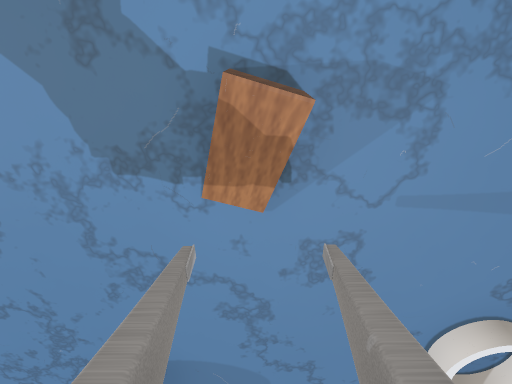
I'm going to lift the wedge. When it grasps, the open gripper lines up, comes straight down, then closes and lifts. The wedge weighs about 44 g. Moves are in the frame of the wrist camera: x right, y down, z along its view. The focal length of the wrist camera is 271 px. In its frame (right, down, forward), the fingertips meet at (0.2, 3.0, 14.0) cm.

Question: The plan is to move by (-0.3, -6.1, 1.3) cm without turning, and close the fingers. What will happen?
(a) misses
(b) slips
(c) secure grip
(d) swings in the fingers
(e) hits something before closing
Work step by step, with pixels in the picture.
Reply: Open fingertips: (194, 138) and (311, 137)
Their height above the table: 1.8 cm
Way in: clear.
The fingers overlap it by 1.1 cm from their tips.
Width at the pads: 4.8 cm
Once gripped, the pads press on it about 15° from head-on.
Weight: about 44 g
Center of mass: (253, 135), 0.3 cm horizontally from the middle of where it's gripped
The pads can hold that.
Answer: c
